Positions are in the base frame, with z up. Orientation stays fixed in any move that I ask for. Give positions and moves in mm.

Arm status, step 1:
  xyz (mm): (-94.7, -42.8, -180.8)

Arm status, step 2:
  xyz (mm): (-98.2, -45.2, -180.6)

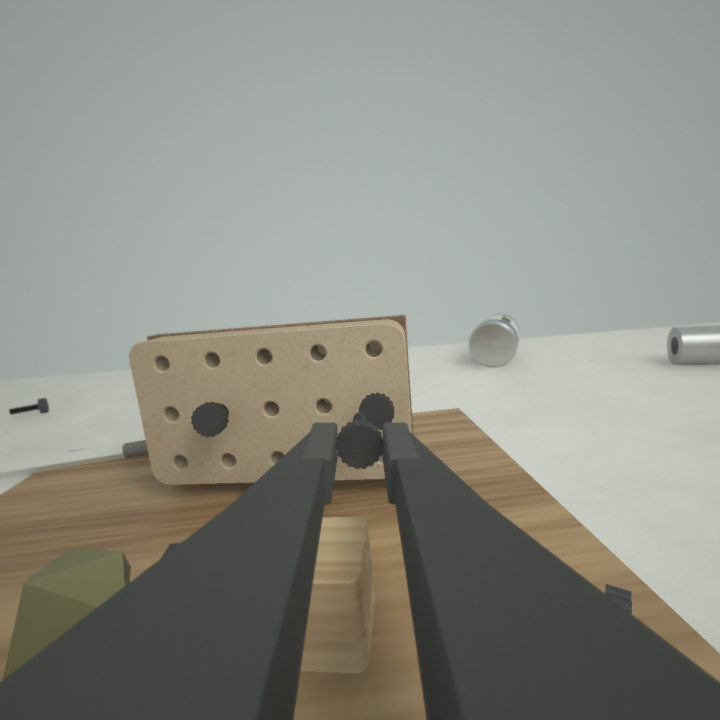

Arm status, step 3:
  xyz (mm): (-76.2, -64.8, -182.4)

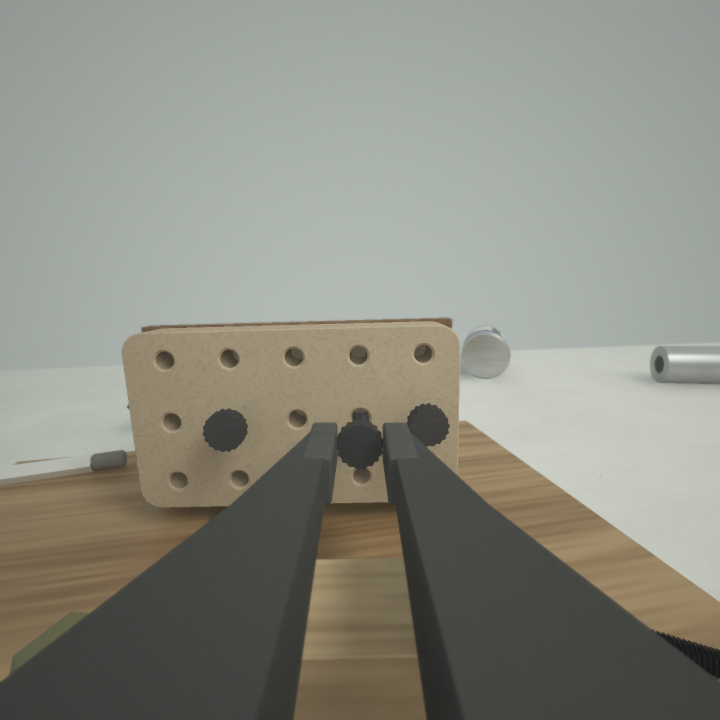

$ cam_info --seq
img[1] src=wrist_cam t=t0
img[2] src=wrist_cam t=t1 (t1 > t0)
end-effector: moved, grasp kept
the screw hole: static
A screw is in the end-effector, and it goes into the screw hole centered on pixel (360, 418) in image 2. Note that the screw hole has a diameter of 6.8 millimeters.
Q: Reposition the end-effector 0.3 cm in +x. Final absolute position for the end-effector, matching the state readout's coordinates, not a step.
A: (-73.2, -64.8, -182.4)
